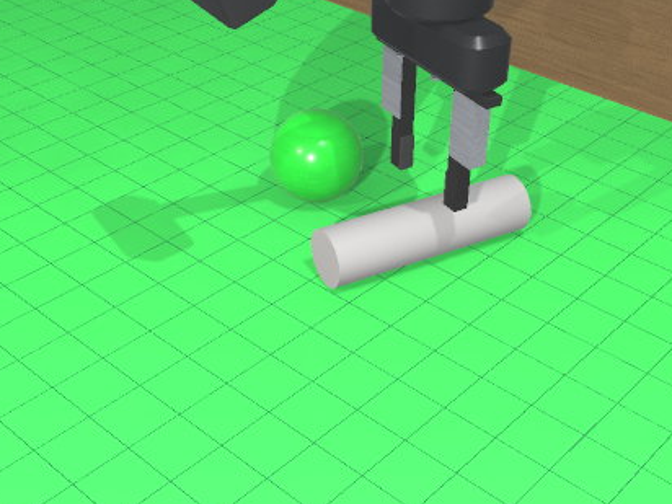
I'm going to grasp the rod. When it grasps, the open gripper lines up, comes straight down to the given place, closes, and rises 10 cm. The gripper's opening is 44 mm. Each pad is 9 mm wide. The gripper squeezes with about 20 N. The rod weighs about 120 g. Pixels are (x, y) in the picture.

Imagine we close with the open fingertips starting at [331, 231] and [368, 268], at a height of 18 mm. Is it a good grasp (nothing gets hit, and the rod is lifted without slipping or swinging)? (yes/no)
yes
